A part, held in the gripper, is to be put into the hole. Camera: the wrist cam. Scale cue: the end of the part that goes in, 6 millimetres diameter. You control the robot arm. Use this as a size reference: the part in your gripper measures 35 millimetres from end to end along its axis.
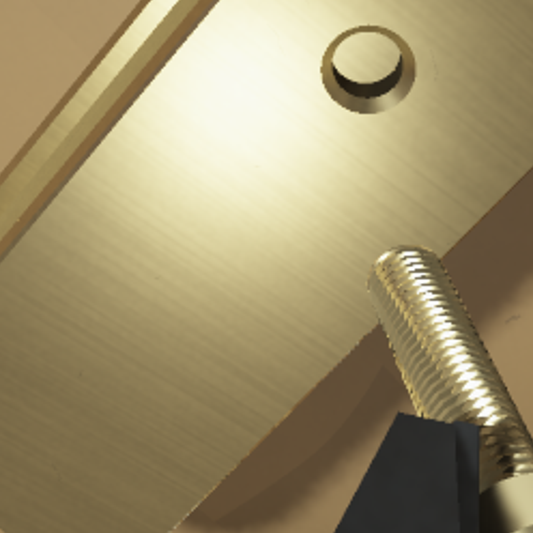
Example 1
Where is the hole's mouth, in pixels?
[368, 70]
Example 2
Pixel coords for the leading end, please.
[405, 278]
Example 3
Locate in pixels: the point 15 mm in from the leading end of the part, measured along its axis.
[458, 393]
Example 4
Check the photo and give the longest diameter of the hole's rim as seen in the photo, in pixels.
72
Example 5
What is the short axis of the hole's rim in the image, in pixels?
66
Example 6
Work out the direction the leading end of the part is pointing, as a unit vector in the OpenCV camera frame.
[-0.26, -0.56, 0.79]
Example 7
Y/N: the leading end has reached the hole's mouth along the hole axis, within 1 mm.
No
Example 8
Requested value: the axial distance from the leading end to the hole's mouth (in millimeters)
35
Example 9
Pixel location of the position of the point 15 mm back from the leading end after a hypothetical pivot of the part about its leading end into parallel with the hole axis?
[423, 402]
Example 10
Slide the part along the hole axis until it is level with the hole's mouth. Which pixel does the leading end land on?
[375, 72]
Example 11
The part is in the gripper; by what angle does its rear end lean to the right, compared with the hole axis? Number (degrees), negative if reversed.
8.8
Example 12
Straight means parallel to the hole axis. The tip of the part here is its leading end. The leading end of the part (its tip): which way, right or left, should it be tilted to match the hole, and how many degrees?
Right, 8.8°
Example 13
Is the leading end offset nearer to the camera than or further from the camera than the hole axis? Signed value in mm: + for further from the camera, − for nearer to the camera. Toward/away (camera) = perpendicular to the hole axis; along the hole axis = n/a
0
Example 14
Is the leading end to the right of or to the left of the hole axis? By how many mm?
1 mm right
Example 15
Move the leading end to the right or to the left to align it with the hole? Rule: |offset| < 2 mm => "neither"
neither
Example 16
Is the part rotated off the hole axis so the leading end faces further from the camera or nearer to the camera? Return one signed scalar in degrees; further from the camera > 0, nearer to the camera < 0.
0.7
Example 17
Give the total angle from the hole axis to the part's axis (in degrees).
8.8
